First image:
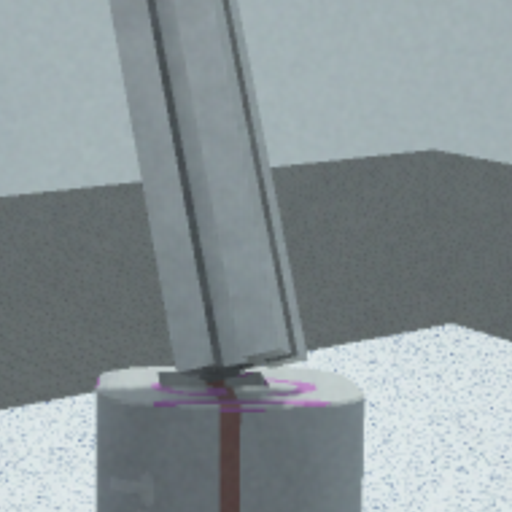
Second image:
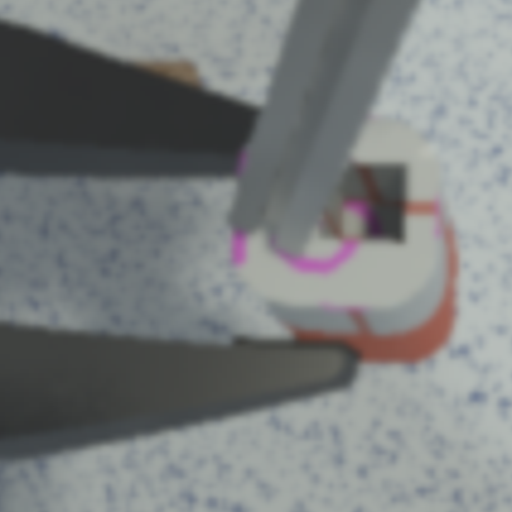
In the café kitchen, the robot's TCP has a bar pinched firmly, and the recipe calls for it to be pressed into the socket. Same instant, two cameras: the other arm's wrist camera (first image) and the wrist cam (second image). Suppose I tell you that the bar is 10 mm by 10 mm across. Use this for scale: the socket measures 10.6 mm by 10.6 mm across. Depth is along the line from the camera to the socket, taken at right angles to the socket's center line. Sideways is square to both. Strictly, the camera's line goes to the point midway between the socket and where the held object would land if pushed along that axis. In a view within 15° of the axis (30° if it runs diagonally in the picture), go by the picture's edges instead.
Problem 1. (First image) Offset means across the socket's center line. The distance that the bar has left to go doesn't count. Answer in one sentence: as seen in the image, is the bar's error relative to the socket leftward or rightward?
Its error is rightward.
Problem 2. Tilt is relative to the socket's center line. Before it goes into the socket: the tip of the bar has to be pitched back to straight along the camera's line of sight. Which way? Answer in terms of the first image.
Away from the lens
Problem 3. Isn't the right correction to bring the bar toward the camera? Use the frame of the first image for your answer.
No
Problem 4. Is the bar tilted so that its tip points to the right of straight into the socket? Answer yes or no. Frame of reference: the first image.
yes
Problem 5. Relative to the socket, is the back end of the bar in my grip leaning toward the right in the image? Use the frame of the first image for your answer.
No
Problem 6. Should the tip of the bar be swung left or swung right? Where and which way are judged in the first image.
It should be swung left.
